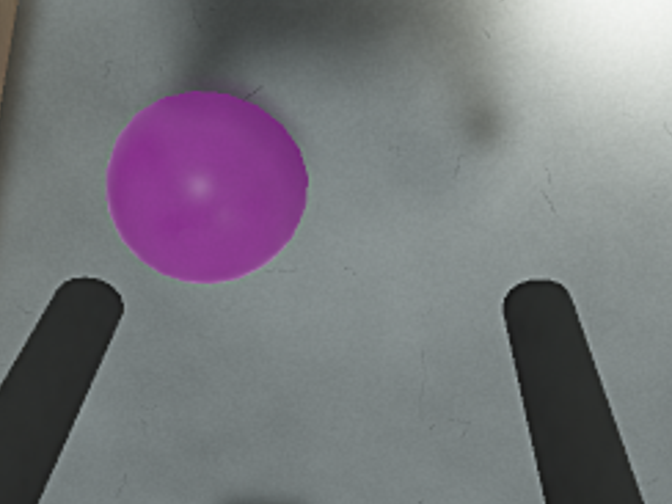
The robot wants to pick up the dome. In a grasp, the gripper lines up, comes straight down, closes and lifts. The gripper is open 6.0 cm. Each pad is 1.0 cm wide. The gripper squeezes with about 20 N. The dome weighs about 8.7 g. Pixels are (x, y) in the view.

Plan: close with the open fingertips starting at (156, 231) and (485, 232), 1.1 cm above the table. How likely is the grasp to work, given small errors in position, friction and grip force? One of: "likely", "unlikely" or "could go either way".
unlikely
